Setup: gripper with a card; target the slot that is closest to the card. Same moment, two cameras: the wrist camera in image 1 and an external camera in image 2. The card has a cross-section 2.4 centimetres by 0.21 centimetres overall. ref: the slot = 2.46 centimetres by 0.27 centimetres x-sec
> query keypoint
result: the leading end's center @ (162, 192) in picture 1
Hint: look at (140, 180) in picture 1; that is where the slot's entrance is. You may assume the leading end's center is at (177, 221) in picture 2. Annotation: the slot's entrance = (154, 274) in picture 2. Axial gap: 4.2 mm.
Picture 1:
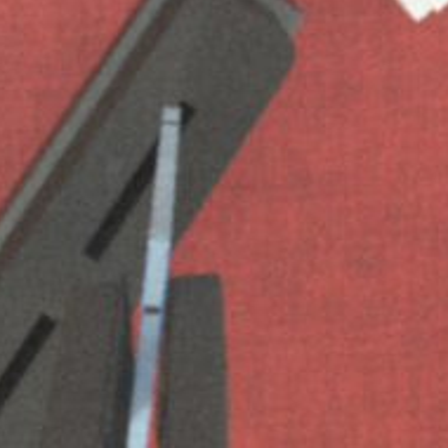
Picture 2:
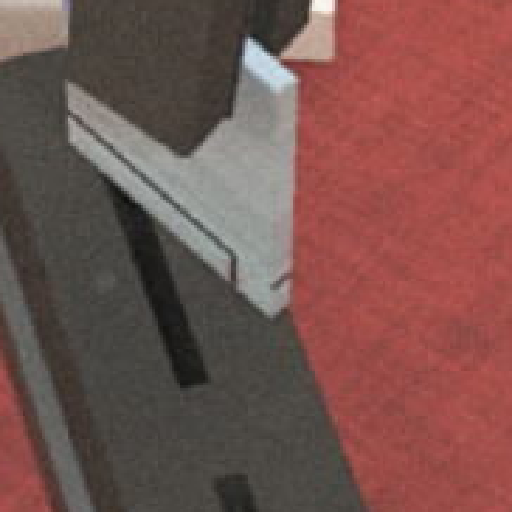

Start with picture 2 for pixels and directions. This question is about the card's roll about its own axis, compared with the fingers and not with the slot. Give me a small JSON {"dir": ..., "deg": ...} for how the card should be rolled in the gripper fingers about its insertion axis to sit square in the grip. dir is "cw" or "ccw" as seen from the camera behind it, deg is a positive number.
{"dir": "ccw", "deg": 10}

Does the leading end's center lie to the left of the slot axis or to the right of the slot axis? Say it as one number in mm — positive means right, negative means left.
2

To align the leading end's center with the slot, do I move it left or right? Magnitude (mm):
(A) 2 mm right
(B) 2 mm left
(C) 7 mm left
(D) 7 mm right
B

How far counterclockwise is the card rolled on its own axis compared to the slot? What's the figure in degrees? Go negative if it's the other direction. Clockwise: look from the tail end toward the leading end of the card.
28

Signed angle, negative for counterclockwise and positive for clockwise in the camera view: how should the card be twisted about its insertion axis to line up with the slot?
28°

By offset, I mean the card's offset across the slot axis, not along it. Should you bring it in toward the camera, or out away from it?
In toward the camera

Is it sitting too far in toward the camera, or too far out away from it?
Too far out away from it

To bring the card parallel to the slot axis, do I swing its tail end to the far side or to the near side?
far side

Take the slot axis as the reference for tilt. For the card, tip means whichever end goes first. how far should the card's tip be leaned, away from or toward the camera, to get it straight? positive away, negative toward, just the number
-8°
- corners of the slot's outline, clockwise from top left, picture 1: (182, 99), (198, 109), (97, 262), (81, 253)
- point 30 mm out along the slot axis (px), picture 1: (147, 292)
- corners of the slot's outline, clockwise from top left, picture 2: (100, 170), (131, 164), (211, 382), (179, 390)
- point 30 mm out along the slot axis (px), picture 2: (146, 24)
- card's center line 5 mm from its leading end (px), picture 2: (177, 188)
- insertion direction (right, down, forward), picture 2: [0.04, 0.69, 0.72]
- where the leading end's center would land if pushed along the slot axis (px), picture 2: (178, 254)
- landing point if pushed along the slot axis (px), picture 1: (161, 179)

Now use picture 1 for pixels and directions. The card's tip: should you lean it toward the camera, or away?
away
